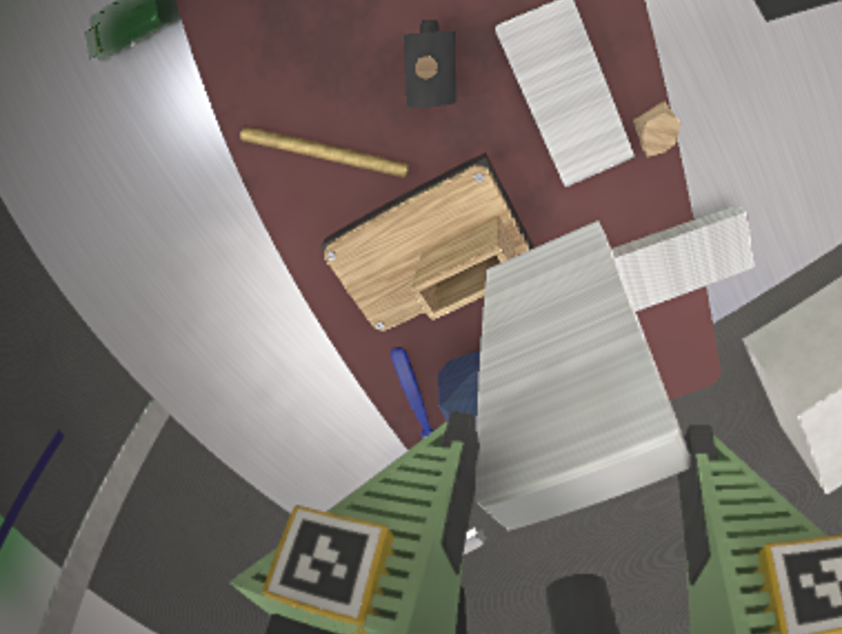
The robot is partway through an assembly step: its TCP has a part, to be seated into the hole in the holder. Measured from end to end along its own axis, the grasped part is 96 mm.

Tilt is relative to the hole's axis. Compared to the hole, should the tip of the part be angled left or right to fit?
Left.
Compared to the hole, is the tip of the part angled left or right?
Right.
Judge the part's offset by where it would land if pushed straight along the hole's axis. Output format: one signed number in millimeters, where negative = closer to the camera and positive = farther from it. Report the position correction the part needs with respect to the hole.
42
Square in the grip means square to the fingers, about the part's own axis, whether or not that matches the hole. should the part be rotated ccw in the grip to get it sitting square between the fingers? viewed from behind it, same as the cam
no
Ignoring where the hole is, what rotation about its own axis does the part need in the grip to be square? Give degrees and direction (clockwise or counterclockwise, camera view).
25° clockwise
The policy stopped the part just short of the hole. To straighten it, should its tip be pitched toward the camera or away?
Its tip should be pitched away from the camera.
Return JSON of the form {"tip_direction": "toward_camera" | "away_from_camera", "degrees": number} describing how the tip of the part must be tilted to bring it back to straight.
{"tip_direction": "away_from_camera", "degrees": 2}
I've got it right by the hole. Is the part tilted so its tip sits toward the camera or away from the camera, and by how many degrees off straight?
Tip toward the camera, 2°
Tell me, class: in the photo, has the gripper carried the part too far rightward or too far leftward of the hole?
It has carried it too far rightward.
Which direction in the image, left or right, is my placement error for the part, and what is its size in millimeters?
Right, 35 mm
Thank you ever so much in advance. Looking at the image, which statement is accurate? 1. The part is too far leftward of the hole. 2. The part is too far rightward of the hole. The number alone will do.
2
